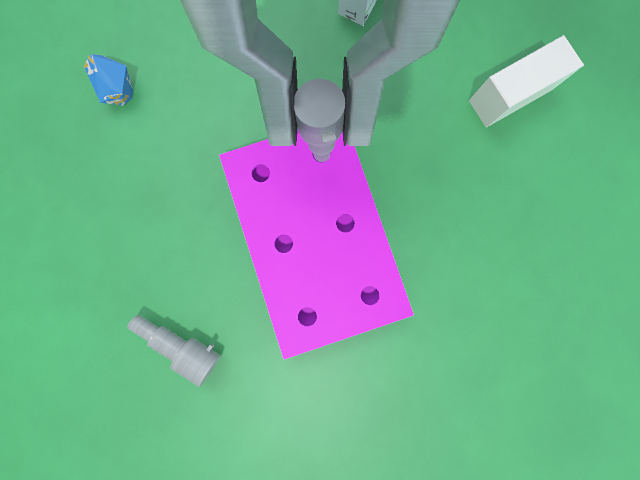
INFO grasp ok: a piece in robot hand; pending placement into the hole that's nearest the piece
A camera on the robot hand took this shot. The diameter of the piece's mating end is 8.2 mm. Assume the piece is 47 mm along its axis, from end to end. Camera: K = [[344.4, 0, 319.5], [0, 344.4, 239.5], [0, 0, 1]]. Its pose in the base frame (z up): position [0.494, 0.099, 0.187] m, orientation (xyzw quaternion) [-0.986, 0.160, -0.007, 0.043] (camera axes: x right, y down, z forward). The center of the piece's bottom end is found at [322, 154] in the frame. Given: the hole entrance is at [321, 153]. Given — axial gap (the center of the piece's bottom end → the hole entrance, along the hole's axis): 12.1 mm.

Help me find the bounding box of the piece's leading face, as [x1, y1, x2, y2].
[313, 146, 330, 161]
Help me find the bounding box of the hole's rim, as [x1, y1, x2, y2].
[312, 144, 330, 162]
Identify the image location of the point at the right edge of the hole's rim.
[330, 153]
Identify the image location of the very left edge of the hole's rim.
[312, 153]
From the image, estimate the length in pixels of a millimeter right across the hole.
2.0
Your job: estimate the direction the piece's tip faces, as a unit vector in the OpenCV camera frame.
[0.03, 0.12, 0.99]
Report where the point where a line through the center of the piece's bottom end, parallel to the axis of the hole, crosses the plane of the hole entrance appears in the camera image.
[321, 161]
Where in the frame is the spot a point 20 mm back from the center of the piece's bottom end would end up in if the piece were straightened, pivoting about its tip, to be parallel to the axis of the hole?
[322, 137]
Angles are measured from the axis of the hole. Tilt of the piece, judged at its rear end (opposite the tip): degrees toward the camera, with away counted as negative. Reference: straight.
-2°
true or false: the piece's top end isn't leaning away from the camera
false
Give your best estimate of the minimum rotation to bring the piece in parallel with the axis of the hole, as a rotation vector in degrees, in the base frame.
[2, 1, 0]
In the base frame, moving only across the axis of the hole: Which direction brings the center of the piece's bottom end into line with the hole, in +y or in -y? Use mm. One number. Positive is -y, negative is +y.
-4.2
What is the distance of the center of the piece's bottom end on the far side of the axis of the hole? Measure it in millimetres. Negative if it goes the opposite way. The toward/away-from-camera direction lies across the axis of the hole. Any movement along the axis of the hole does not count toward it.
-4.4
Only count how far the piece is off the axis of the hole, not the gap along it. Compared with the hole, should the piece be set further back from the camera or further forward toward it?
Further back
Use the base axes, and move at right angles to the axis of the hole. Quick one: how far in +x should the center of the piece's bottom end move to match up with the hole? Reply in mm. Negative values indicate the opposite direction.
1.2
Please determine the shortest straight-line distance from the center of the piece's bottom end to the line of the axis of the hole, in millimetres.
4.4
